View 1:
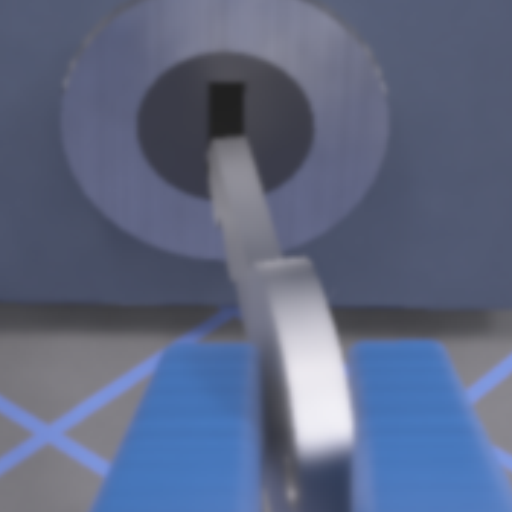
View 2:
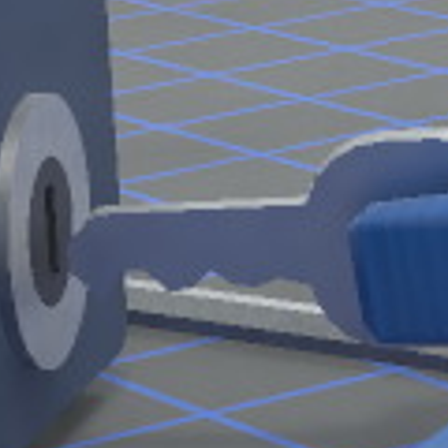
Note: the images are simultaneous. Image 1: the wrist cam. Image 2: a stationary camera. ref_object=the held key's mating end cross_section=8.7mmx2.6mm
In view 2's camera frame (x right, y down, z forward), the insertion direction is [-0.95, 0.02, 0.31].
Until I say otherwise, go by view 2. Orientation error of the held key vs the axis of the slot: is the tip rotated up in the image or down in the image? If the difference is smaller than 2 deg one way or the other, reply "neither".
Down

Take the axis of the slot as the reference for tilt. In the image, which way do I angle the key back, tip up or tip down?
Tip up

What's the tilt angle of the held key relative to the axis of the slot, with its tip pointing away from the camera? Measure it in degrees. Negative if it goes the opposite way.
-8

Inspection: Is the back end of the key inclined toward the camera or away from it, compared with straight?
The back end is inclined 8° away from the camera.

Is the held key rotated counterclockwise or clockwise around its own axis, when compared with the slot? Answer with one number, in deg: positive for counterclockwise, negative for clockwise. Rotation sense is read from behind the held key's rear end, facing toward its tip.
3

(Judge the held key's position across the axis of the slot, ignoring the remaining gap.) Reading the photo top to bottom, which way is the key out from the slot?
Toward the bottom

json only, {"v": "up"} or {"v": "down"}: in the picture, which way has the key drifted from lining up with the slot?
{"v": "down"}
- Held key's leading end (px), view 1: [224, 164]
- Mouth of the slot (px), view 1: [225, 128]
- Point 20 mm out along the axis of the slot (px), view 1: [226, 272]
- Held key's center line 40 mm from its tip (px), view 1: [316, 481]
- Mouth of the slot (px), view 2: [51, 231]
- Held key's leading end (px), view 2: [70, 255]
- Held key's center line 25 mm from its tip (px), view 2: [326, 243]
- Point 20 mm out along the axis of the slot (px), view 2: [250, 232]
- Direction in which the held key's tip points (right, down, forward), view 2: [-0.98, 0.06, 0.17]
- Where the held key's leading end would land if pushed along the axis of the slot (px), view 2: [52, 254]
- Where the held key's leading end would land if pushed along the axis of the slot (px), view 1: [224, 152]
